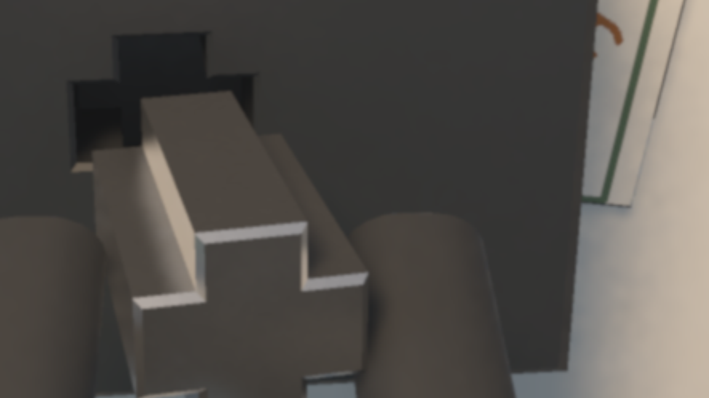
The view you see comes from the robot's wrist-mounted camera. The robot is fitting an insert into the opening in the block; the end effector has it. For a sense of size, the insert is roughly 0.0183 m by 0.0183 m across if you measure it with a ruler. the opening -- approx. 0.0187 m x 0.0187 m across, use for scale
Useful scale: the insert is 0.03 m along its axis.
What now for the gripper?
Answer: Tilt the insert's rear end 7 degrees left and 2 degrees farther from the camera, pivoting on its leading end. Shift the insert 1.6 mm left and 1.4 mm closer to the camera. Then guide it straight in.
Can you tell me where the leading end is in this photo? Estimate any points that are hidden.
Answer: (187, 181)
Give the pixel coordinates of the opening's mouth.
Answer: (164, 122)
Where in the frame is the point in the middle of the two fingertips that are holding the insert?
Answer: (223, 240)
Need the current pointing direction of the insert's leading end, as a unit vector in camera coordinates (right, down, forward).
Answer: [-0.18, -0.27, 0.95]
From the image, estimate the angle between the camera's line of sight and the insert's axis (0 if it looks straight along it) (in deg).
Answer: 26
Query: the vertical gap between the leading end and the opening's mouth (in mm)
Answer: 11.0
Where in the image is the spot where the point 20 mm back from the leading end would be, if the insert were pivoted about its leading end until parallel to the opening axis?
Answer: (201, 290)
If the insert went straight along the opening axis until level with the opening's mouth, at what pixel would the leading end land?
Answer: (181, 133)
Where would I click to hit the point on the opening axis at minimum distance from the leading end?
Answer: (169, 170)
